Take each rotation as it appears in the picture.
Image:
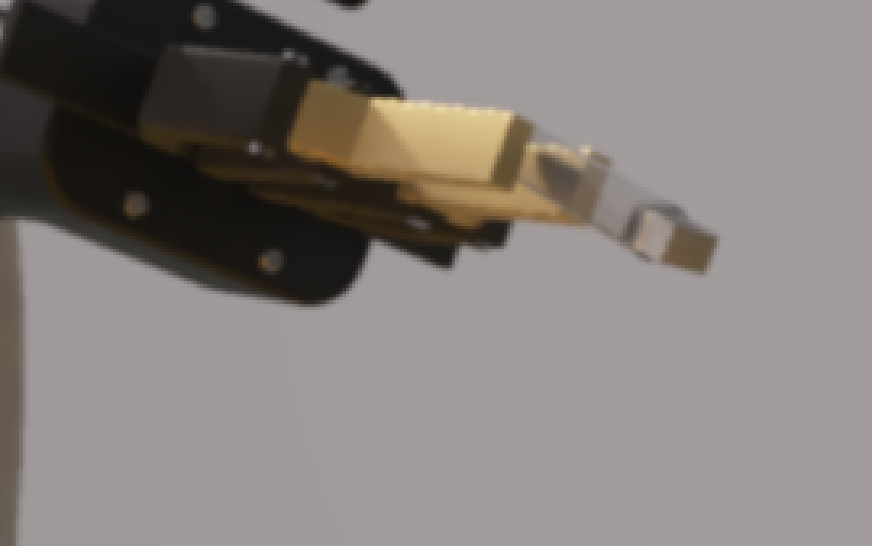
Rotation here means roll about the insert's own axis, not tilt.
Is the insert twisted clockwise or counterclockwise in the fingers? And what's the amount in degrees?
Counterclockwise, 7 deg
